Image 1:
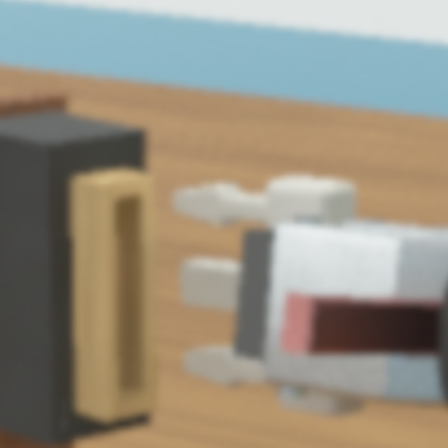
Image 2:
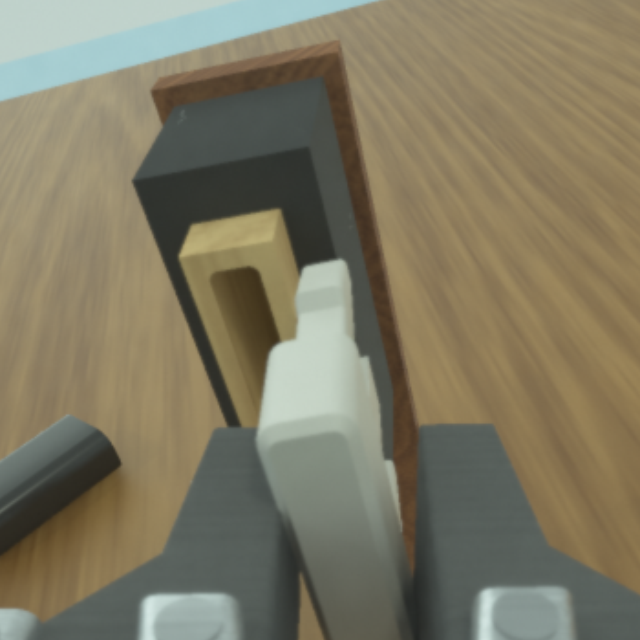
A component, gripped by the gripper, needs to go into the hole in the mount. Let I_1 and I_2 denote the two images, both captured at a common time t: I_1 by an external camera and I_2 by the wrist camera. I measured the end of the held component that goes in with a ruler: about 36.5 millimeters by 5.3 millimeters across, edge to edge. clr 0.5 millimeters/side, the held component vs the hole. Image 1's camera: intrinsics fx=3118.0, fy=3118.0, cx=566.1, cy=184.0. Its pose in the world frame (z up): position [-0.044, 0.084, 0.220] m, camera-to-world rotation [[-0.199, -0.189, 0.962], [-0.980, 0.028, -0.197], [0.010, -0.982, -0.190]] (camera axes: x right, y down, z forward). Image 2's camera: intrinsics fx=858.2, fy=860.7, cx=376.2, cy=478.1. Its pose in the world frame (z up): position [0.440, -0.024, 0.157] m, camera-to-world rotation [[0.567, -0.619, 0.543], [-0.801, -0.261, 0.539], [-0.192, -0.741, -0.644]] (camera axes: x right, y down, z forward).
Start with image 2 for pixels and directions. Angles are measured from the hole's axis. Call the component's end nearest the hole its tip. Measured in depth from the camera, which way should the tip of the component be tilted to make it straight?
Toward the camera
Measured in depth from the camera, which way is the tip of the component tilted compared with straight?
Away from the camera
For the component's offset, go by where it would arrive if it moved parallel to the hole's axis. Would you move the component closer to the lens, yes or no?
No
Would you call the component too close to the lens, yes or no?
Yes
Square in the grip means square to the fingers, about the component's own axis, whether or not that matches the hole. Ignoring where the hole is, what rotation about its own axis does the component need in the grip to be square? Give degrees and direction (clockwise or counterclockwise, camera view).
11.5° clockwise
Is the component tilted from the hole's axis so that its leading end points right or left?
Left
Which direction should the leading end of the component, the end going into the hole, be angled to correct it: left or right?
right
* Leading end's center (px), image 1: (189, 280)
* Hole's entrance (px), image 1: (130, 298)
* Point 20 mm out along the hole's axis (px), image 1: (202, 317)
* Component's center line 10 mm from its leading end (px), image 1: (228, 285)
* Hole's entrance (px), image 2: (274, 395)
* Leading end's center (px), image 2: (353, 383)
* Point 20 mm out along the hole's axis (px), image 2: (256, 497)
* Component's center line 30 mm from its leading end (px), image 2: (356, 537)
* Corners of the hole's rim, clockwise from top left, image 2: (206, 273), (257, 264), (329, 495), (287, 501)
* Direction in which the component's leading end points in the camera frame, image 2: [-0.03, -0.60, 0.80]
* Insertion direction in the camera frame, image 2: [0.02, -0.66, 0.75]
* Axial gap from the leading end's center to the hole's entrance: 2.8 mm
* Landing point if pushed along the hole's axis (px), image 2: (354, 370)
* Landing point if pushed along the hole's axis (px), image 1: (180, 278)
